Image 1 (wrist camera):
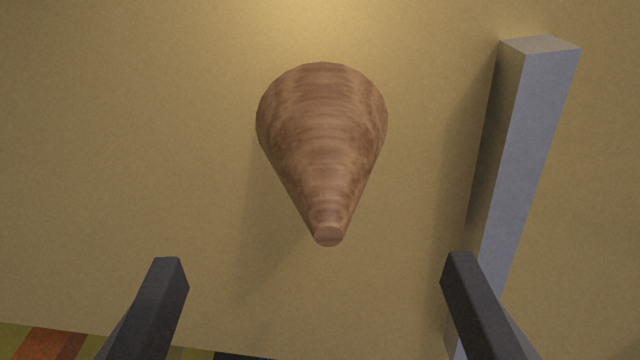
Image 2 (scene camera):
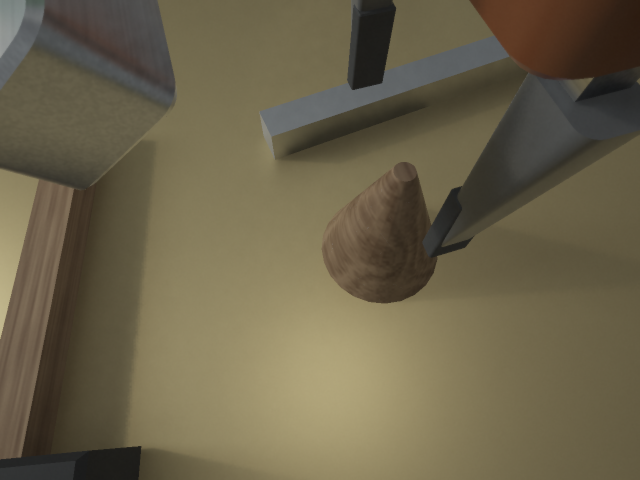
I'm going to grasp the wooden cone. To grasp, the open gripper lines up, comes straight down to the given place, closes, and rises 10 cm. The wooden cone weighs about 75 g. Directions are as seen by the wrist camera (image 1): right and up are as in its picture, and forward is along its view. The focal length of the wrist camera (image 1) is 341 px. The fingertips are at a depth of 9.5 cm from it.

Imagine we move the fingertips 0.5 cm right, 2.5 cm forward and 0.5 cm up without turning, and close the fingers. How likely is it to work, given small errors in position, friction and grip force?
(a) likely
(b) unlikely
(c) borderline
c
